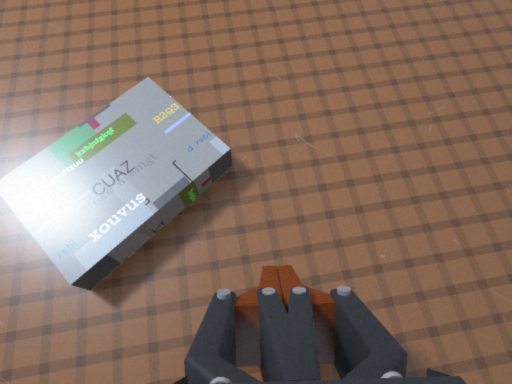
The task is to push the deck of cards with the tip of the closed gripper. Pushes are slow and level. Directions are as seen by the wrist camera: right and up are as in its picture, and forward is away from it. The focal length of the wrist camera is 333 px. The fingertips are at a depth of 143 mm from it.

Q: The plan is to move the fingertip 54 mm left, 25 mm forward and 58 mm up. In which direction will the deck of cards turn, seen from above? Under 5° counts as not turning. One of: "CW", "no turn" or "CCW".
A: CCW

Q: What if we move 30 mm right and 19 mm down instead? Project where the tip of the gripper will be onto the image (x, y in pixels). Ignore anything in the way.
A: (347, 333)
